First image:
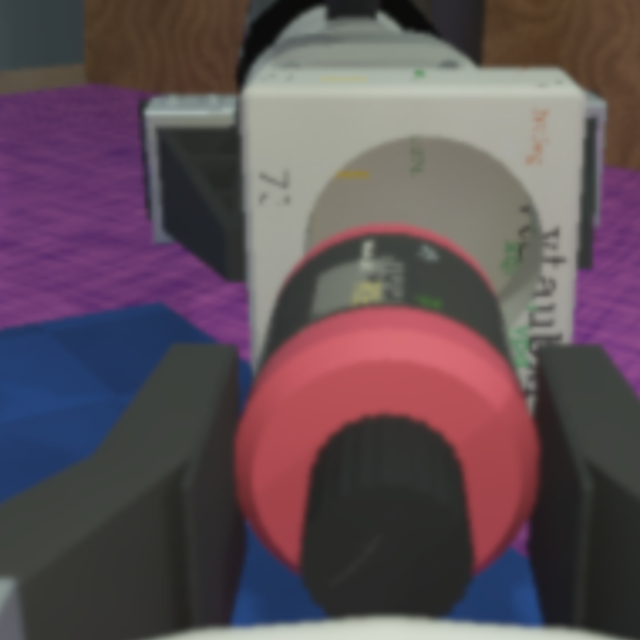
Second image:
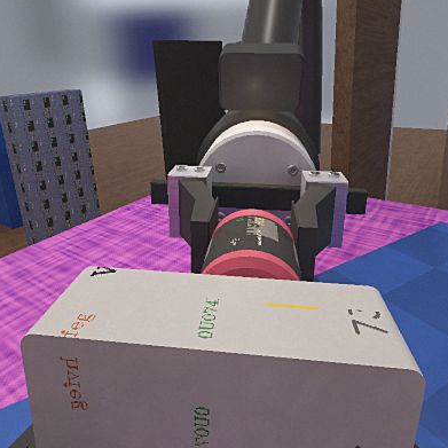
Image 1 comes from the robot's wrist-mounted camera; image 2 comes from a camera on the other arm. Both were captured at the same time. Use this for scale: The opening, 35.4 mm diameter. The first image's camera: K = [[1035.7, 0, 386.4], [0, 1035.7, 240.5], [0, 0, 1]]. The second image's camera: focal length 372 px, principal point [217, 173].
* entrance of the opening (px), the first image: [423, 254]
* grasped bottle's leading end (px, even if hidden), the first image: [386, 328]
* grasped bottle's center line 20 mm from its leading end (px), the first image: [386, 402]
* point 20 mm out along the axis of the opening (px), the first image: [428, 304]
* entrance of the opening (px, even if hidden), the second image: [214, 391]
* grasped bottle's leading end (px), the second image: [248, 312]
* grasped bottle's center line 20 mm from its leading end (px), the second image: [251, 270]
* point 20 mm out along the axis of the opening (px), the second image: [224, 320]
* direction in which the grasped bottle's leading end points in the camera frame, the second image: [-0.12, 0.27, -0.96]
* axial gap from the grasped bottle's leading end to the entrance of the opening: 25 mm
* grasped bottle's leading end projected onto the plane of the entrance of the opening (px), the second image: [243, 399]
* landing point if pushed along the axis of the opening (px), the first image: [386, 261]
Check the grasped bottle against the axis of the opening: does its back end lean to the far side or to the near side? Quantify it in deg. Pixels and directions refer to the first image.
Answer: 0.0°
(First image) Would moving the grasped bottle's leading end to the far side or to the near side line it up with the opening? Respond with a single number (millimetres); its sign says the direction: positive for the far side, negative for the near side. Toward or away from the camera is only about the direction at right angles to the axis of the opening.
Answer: -1
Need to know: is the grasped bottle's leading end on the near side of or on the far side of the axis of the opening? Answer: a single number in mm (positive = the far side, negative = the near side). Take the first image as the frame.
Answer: 1
